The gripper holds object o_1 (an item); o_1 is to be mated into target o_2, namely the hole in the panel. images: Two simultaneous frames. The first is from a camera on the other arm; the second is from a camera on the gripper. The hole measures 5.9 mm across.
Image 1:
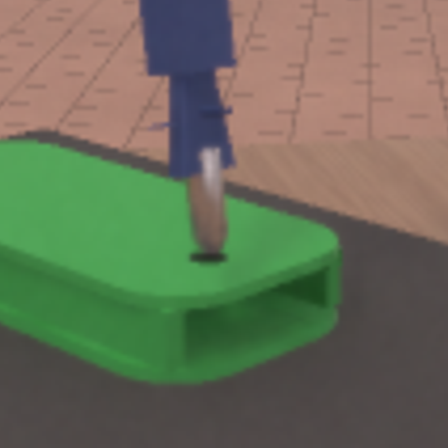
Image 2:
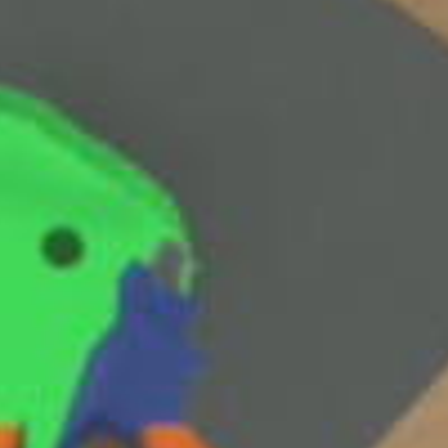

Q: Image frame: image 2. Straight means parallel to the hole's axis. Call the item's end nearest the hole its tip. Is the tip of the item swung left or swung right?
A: It's swung right.

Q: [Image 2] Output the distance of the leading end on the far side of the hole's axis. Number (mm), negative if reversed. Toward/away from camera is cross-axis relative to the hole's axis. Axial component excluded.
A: -2.9

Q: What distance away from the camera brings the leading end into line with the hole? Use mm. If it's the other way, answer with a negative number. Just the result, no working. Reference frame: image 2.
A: 2.9

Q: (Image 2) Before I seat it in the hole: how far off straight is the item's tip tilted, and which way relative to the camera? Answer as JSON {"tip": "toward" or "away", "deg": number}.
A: {"tip": "toward", "deg": 8.4}

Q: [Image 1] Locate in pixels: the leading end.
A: [211, 251]

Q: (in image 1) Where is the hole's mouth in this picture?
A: [208, 257]

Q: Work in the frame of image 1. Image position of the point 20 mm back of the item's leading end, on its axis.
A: [195, 104]

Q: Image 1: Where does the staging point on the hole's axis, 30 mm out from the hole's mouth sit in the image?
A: [209, 54]

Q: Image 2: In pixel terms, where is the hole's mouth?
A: [62, 247]

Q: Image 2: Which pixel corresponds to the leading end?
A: [170, 248]

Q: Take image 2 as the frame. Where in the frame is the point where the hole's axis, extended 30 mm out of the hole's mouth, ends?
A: [48, 340]

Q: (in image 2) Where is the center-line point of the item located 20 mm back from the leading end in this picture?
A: [146, 330]

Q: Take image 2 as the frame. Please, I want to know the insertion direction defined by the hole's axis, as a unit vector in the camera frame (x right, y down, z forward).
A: [0.09, -0.27, 0.96]

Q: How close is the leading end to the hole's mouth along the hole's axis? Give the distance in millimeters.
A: 5.9 mm

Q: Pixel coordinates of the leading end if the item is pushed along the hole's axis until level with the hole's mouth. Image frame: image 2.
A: [169, 232]

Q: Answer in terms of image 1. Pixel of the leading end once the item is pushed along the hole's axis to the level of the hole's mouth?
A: [211, 292]

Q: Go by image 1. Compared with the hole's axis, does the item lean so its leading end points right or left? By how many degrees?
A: 6.7 degrees right

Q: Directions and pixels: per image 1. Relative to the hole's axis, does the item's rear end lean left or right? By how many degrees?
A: 6.7 degrees left
